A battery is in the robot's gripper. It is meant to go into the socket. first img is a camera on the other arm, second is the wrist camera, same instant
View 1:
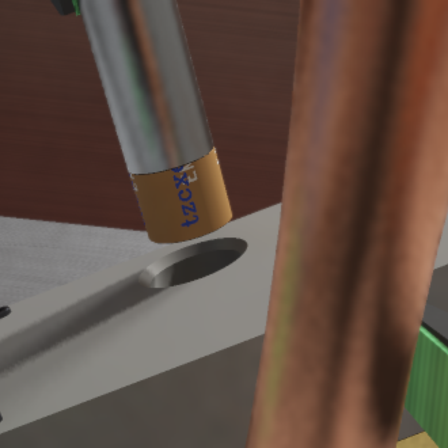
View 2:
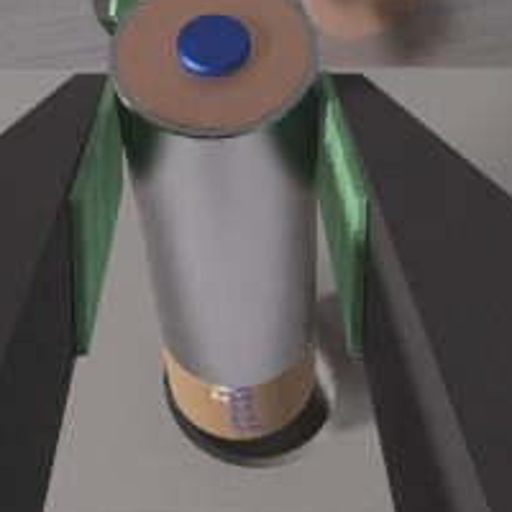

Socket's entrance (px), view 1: [192, 261]
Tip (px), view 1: [190, 227]
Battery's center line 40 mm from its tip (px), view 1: [136, 37]
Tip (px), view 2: [242, 371]
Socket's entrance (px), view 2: [258, 376]
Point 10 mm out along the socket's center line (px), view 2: [260, 344]
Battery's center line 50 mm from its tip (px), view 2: [222, 146]
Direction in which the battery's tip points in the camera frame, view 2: [0.02, 0.57, 0.82]
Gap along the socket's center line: 6.6 mm
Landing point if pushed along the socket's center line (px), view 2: [241, 391]
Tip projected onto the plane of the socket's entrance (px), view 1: [200, 255]
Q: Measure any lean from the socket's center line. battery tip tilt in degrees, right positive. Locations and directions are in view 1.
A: -3
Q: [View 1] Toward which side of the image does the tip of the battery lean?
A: Left
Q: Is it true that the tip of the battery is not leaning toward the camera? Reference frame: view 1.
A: Yes
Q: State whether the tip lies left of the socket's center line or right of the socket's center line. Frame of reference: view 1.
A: Right
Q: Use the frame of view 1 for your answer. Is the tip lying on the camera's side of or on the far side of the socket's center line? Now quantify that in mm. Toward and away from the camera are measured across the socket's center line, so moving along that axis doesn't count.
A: Far side, 2.2 mm
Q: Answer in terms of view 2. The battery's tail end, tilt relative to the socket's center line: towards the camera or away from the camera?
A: Away
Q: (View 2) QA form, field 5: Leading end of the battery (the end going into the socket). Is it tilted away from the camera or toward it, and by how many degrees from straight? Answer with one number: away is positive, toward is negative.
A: -2°
